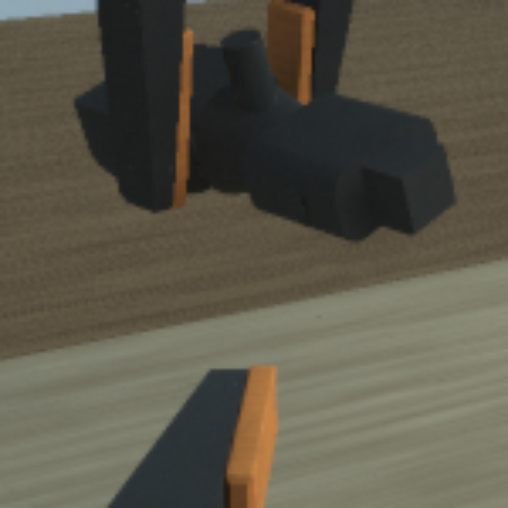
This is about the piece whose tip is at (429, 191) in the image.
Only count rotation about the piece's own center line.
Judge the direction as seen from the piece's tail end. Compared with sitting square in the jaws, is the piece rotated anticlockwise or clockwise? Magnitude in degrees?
clockwise, 19.2°

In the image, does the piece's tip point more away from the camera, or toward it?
toward

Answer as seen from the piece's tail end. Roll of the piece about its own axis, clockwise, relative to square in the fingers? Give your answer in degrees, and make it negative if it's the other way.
+19.2
